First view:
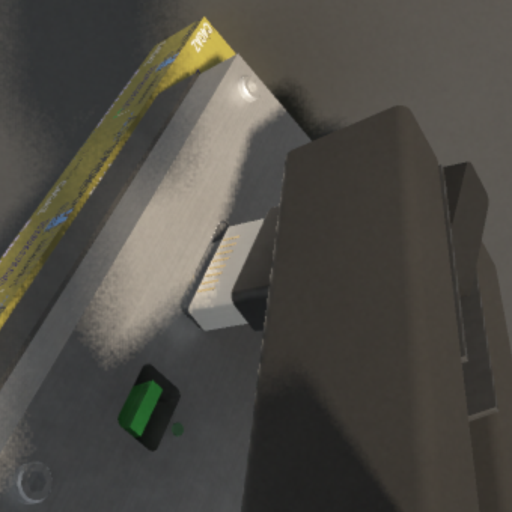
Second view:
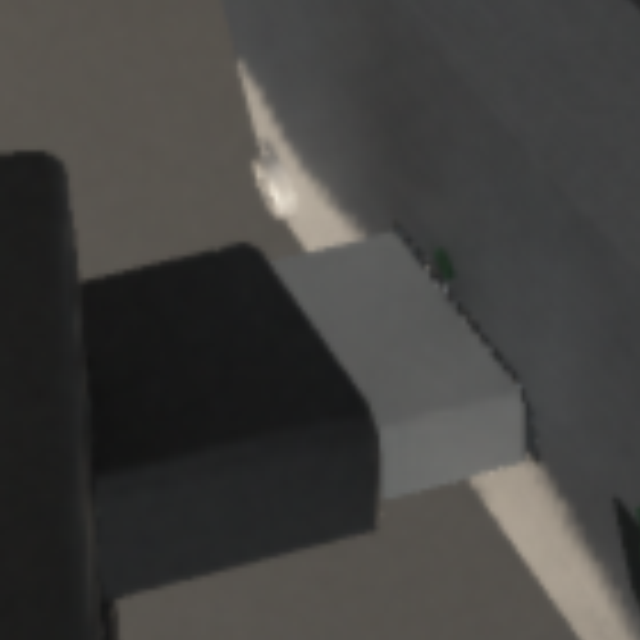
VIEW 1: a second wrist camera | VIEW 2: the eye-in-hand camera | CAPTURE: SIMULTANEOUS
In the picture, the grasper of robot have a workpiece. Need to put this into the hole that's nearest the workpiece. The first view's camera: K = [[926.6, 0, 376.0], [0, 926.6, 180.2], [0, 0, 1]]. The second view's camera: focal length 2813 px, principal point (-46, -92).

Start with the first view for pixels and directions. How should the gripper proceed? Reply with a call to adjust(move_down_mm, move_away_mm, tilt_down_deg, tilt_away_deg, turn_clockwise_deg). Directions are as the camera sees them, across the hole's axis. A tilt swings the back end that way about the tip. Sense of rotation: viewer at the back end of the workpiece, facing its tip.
adjust(-0.8, 0.3, -8, -4, 0)
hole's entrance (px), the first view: (213, 273)
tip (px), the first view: (217, 276)
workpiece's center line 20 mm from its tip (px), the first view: (317, 256)
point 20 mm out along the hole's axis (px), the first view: (303, 238)
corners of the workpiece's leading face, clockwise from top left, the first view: (228, 225), (244, 247), (204, 332), (186, 310)
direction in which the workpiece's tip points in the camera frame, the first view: [-0.87, 0.21, 0.45]
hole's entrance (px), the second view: (465, 338)
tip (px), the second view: (458, 341)
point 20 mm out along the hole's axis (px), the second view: (166, 453)
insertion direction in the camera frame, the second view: [0.94, -0.34, 0.10]
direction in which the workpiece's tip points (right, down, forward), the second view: [0.96, -0.21, 0.18]
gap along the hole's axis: 1 mm
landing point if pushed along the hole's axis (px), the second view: (467, 338)
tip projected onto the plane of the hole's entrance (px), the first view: (214, 278)
